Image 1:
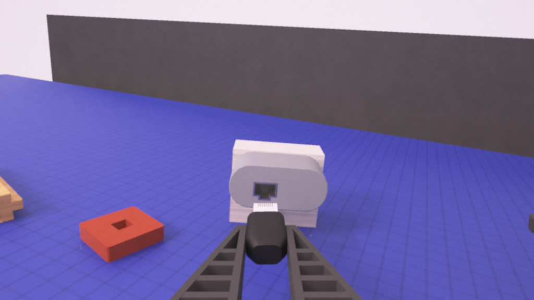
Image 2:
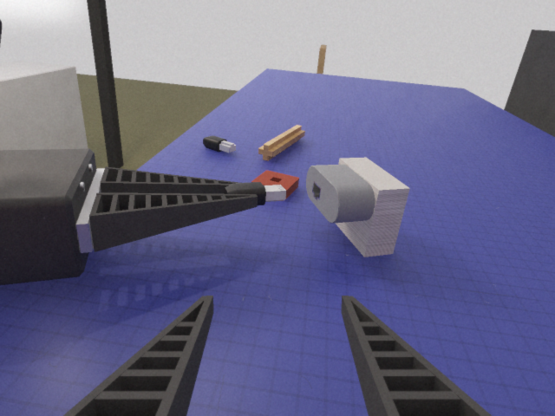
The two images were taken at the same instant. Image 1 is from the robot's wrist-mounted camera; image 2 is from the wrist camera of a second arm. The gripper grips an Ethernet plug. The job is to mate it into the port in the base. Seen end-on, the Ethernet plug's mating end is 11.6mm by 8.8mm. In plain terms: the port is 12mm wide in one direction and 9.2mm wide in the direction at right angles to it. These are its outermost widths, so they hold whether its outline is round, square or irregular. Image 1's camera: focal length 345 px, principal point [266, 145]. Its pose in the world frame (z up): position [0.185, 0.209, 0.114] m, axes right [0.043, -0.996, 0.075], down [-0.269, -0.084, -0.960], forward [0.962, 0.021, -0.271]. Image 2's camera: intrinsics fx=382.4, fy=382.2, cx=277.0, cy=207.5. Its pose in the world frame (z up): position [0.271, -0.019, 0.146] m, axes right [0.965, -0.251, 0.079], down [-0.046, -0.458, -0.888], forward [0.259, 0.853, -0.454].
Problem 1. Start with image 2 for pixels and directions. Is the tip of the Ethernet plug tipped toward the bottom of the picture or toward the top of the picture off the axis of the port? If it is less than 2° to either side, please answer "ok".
ok
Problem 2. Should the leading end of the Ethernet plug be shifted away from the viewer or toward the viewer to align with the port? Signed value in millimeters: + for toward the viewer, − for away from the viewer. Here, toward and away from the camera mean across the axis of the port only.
-0.1
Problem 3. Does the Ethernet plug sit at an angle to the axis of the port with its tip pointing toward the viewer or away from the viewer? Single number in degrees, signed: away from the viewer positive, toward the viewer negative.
+1
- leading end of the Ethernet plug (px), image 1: [265, 209]
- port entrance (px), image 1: [265, 189]
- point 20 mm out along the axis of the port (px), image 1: [265, 205]
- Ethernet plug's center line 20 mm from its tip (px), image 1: [265, 229]
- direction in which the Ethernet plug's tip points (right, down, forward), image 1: [-0.02, -0.27, 0.96]
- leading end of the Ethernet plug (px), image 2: [283, 192]
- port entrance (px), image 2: [316, 190]
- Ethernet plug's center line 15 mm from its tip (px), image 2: [262, 193]
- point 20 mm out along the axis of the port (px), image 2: [289, 191]
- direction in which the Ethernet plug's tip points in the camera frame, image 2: [0.95, -0.07, 0.31]
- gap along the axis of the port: 24.9 mm
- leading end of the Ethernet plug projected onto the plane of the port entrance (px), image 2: [316, 190]
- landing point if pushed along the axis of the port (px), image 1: [265, 189]
